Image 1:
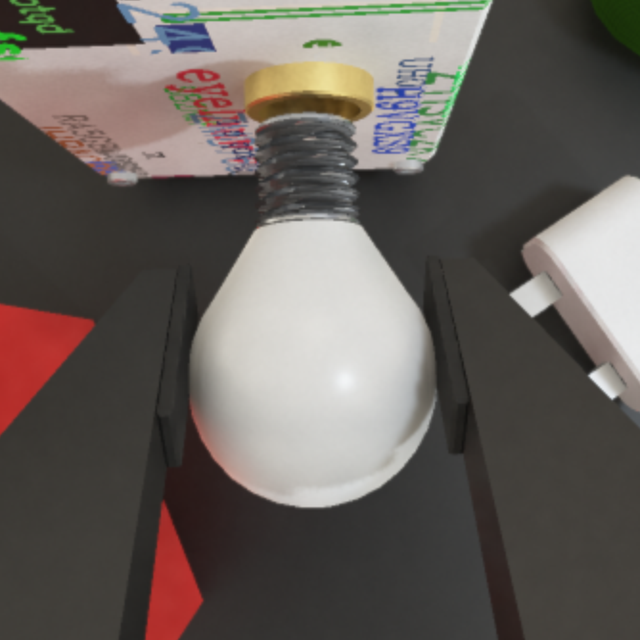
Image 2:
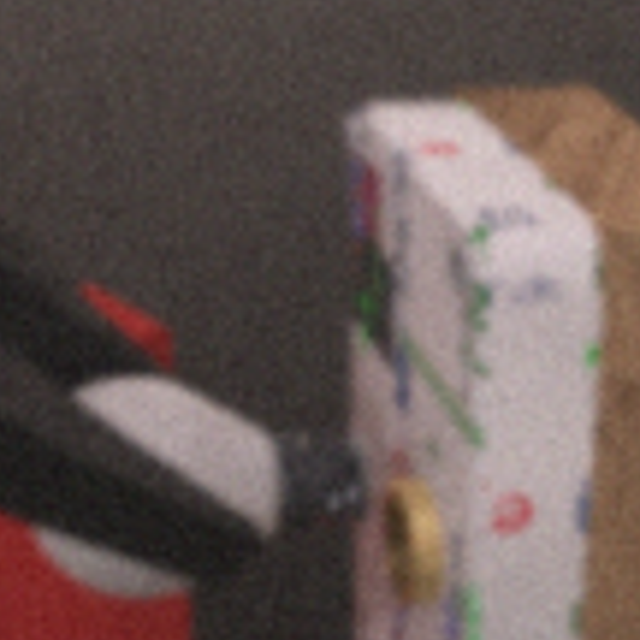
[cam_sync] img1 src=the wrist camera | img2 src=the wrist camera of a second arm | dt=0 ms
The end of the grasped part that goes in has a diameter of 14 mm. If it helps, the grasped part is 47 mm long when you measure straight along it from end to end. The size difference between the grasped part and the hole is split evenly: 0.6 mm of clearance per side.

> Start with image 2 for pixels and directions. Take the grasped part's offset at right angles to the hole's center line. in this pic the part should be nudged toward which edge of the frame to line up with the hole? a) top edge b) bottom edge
b
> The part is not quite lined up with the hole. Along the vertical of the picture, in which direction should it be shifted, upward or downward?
Downward
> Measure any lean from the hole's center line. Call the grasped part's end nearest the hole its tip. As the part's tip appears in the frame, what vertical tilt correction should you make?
Tip tilted up
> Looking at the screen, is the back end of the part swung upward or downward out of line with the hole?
upward
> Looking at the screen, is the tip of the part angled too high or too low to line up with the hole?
Too low
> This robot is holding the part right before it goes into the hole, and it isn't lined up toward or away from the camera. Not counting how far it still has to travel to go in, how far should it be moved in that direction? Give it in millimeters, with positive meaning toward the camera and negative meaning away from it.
-5.3 mm
